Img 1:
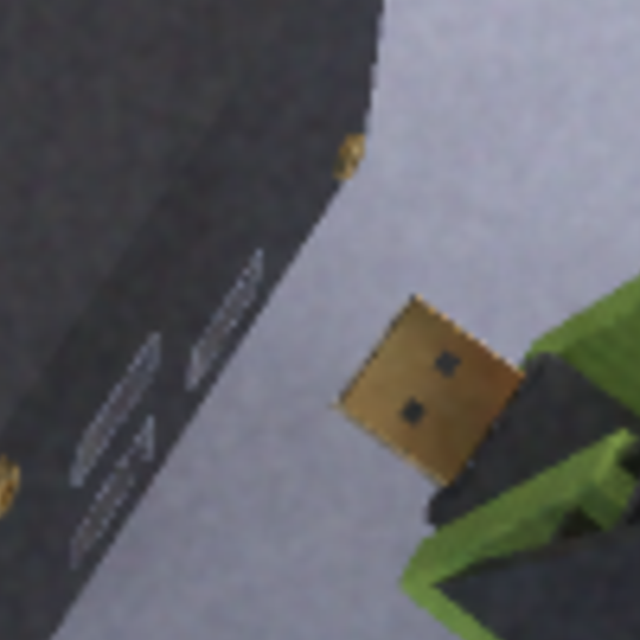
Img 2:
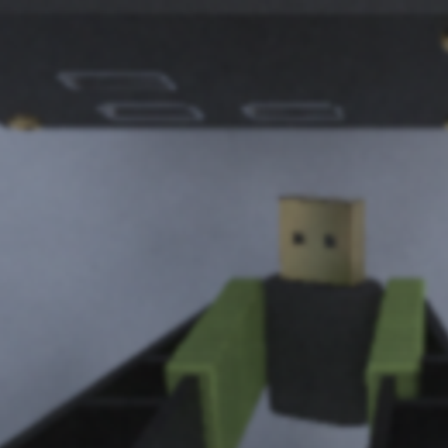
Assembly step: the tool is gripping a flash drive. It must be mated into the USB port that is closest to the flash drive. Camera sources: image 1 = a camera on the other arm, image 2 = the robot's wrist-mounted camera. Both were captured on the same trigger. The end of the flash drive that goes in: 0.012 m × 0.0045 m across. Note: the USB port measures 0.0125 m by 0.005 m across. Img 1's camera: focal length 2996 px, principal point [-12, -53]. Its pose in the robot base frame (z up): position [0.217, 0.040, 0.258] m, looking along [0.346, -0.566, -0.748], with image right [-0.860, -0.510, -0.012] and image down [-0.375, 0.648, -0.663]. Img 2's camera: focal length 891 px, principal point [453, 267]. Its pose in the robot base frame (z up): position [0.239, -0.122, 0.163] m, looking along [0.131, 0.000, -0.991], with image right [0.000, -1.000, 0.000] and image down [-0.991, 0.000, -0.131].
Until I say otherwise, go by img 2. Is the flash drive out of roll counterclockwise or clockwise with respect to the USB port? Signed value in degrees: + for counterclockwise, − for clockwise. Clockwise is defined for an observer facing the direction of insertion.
22
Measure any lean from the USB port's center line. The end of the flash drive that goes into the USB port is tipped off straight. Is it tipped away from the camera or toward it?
toward
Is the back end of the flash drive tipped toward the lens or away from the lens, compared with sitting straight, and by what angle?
Away from the lens, 20°
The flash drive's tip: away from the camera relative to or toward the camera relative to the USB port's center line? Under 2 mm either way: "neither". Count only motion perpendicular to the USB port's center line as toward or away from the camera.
neither
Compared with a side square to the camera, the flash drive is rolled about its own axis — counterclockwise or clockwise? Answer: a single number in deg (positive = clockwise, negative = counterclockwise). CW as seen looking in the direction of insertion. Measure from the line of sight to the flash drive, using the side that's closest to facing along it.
-31
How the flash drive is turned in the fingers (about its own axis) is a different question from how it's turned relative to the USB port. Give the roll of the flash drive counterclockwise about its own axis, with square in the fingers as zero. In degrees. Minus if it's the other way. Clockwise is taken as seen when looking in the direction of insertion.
22
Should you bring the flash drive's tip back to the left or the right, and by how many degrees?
The right, 2°
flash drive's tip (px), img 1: [371, 350]
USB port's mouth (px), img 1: [226, 318]
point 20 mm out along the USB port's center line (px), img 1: [433, 415]
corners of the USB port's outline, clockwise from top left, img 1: [260, 251], [257, 283], [191, 385], [194, 353]
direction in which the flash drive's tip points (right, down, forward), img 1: [-0.80, -0.59, 0.08]
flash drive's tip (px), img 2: [321, 198]
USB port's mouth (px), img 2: [293, 112]
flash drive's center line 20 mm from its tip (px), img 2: [324, 332]
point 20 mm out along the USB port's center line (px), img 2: [290, 250]
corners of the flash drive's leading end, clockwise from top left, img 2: [277, 197], [294, 193], [366, 198], [351, 202]
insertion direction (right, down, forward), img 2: [0.00, -0.99, 0.13]
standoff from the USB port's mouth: 12.3 mm
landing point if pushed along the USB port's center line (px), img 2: [323, 114]
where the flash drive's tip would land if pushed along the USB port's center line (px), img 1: [247, 292]
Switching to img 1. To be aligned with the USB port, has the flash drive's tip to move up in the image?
no
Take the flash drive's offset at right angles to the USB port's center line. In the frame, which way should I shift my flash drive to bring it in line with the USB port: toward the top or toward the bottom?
bottom
